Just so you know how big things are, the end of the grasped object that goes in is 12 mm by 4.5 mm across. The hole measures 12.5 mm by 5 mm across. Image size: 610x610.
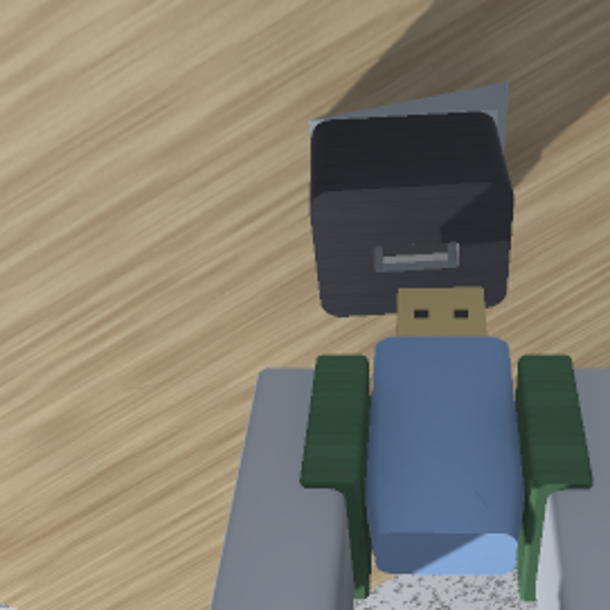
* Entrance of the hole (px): (416, 257)
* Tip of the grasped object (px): (440, 298)
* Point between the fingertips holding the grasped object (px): (442, 418)
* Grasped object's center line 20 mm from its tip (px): (442, 405)
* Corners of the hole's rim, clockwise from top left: (372, 247), (459, 241), (458, 267), (374, 272)
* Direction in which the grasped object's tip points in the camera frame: [0.03, -0.62, 0.78]
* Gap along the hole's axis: 6.6 mm
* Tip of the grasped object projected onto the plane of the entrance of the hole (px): (436, 266)
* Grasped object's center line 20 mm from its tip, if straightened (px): (456, 411)
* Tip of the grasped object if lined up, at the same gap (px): (419, 289)
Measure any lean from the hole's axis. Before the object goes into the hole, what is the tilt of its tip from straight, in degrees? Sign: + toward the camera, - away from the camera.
-4°
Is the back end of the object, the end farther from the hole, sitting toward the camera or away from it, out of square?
Toward the camera
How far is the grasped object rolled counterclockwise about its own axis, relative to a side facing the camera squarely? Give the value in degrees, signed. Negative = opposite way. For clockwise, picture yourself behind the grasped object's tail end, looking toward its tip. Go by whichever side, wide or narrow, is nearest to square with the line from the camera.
-1
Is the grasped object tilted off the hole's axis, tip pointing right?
Yes
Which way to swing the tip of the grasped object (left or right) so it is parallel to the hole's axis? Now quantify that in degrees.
5° left
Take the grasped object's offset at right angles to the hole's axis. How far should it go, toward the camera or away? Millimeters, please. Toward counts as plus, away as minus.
+2.3 mm
